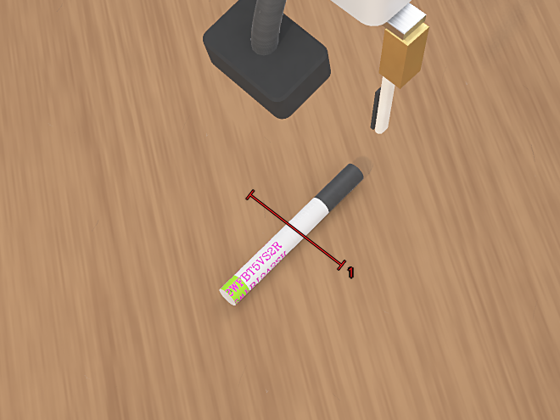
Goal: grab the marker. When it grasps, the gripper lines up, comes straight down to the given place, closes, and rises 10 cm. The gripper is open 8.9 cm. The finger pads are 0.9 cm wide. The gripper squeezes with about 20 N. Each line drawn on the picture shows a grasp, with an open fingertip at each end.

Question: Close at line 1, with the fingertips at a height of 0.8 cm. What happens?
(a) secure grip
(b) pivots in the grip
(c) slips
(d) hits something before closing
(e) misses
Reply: a
